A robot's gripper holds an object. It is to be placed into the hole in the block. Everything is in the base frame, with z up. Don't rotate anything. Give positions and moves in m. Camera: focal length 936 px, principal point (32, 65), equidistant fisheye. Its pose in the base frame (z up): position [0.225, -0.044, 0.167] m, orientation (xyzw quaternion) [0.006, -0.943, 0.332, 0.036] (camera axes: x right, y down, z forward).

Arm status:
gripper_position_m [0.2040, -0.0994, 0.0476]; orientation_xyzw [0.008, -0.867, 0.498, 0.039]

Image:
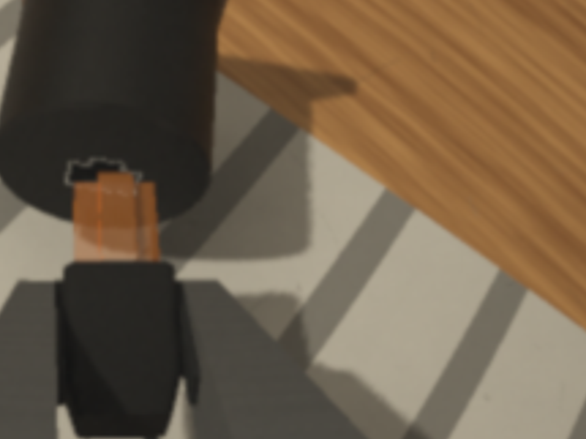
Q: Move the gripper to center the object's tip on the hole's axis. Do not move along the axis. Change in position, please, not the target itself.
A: [0.0009, -0.0002, -0.0165]
